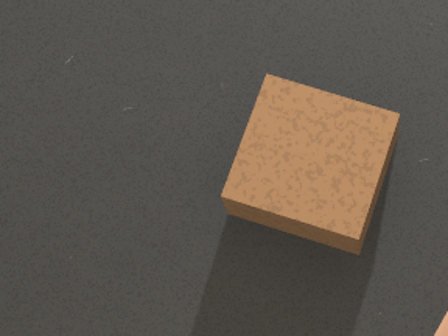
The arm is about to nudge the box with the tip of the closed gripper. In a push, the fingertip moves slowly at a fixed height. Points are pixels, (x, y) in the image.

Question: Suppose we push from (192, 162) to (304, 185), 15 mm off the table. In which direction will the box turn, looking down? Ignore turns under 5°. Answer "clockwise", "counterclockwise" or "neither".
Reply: counterclockwise

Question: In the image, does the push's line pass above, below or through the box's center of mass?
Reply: Below it

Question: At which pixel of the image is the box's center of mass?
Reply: (312, 164)

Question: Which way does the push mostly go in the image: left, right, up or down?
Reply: right
